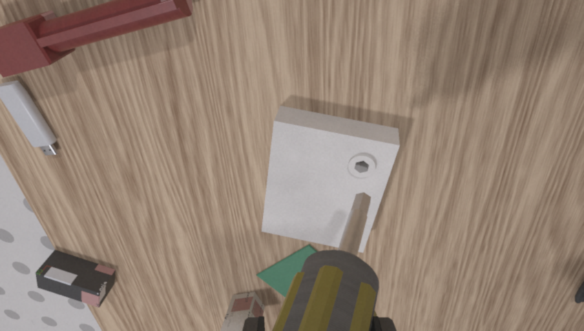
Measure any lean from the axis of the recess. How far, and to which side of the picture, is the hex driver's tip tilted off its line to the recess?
9.3° to the right

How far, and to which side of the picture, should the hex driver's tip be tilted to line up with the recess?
9.3° to the left

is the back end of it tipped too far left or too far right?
left

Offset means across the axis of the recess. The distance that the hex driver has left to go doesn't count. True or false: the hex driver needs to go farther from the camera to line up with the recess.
True

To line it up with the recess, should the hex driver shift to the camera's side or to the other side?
the other side

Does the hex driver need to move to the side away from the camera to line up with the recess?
Yes

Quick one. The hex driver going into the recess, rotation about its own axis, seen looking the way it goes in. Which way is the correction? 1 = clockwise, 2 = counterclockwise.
1

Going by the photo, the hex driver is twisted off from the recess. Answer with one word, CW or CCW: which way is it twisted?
CCW

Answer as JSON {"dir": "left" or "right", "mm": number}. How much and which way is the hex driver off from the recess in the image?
{"dir": "right", "mm": 1.2}
